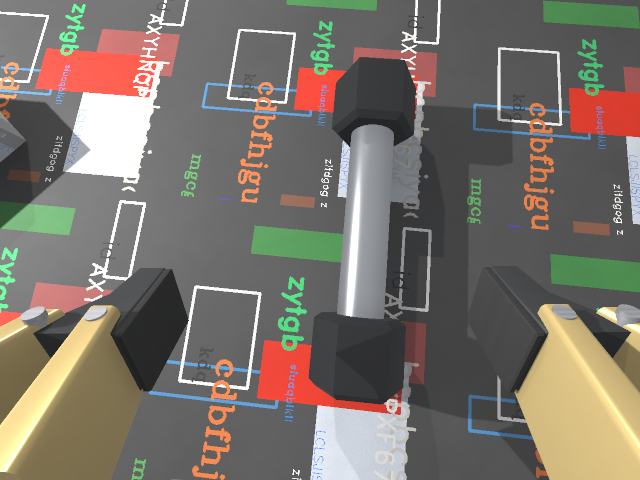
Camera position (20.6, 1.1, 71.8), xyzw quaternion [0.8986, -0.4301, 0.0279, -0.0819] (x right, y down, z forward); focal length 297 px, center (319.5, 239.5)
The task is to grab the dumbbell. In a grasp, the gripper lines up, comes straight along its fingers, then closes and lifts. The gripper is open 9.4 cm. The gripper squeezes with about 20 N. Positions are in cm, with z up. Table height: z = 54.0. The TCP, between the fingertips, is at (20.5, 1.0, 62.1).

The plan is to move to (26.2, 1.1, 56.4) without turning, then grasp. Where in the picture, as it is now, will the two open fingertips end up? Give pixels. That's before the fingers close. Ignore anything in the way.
(302, 209) and (480, 207)

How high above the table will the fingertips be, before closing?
2.4 cm

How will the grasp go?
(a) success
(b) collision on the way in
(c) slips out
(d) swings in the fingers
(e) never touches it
a

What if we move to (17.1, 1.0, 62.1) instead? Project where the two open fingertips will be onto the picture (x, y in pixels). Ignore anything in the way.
(107, 381) and (410, 381)

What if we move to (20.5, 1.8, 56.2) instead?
(224, 284) and (405, 283)

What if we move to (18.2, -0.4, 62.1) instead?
(163, 383) and (469, 384)

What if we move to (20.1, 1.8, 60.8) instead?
(174, 290) and (431, 289)
